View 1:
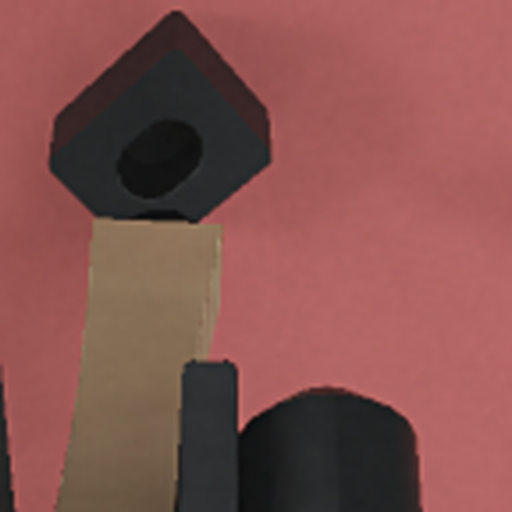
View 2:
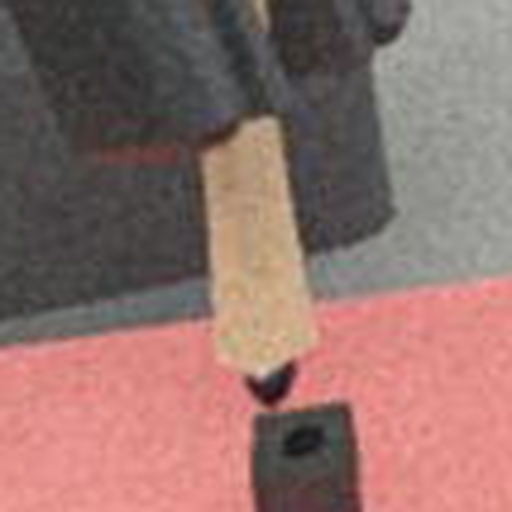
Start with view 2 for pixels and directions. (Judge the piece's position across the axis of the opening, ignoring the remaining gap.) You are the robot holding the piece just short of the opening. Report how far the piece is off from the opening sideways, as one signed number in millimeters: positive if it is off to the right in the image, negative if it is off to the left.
-1.6 mm

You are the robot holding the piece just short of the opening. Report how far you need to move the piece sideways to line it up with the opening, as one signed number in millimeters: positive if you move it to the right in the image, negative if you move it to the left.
+1.6 mm

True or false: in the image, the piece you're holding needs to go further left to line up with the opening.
False

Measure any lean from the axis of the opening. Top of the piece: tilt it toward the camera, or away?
Toward

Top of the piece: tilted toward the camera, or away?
Away

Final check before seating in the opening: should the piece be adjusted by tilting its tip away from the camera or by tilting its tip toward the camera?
It should be adjusted by tilting its tip 2.3° away from the camera.

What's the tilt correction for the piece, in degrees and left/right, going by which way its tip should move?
2.7° right

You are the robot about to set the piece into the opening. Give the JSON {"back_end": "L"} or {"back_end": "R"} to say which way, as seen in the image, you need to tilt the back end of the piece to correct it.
{"back_end": "L"}

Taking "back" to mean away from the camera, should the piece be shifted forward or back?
forward

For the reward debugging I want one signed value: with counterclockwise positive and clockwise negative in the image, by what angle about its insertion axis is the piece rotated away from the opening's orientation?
-42.9°
